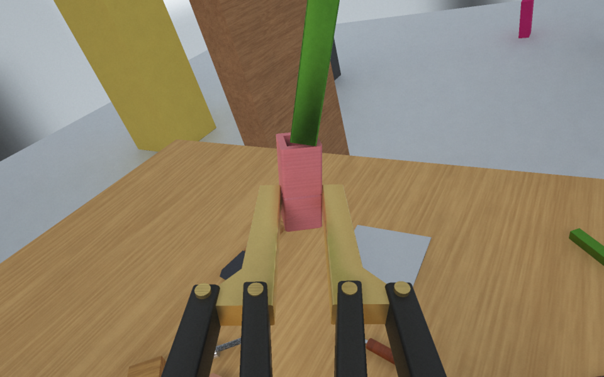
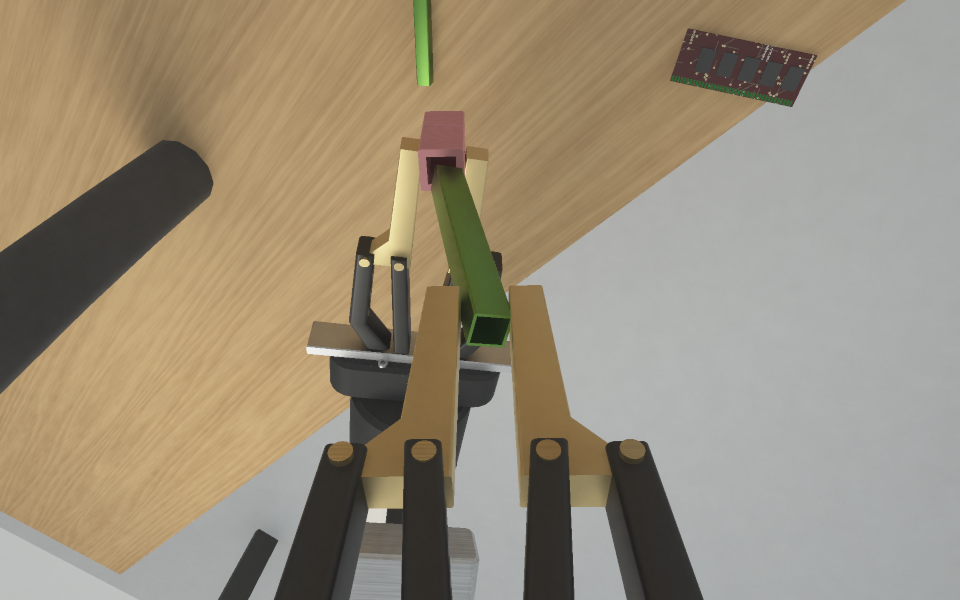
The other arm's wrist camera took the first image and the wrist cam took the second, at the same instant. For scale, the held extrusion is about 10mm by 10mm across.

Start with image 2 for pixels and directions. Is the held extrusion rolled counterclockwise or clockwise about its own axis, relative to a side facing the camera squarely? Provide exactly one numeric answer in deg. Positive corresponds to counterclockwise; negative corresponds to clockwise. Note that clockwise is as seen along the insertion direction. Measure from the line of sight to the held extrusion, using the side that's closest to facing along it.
-25.8
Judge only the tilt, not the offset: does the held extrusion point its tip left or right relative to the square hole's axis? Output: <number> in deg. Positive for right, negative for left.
-8.9
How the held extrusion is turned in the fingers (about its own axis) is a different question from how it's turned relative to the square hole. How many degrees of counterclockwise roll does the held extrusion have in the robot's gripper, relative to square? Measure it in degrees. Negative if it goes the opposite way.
-13.9
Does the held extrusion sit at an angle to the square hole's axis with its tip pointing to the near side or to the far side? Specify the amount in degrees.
far side, 1.2°
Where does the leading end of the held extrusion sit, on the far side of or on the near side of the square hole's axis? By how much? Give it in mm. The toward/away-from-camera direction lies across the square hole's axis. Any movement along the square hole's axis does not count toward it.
far side, 3 mm
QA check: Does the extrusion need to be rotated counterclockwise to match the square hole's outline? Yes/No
Yes
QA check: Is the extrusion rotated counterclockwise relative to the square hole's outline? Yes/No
No
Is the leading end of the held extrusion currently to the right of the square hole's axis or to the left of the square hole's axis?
right
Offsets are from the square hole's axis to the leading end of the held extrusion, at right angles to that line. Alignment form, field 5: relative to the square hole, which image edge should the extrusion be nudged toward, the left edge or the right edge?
Left edge
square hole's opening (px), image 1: (298, 139)
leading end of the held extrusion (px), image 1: (303, 139)
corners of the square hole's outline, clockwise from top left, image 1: (283, 135), (308, 133), (314, 143), (286, 146)
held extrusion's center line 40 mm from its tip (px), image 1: (319, 26)
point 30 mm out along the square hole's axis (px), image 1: (295, 59)
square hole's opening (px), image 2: (441, 170)
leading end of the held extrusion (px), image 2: (446, 179)
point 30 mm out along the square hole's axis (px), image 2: (437, 211)
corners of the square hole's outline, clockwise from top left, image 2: (425, 157), (455, 156), (456, 183), (427, 184)
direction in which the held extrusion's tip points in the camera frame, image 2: [-0.17, -0.60, 0.78]
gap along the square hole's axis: 1 mm
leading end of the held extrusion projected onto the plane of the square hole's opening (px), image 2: (446, 177)
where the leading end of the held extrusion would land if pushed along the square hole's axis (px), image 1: (303, 142)
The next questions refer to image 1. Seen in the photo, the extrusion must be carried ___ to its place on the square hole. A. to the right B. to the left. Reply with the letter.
B
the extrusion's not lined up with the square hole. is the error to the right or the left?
to the right
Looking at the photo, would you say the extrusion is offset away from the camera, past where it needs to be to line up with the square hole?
No
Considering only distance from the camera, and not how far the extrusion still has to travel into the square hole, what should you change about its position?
Move it farther from the camera
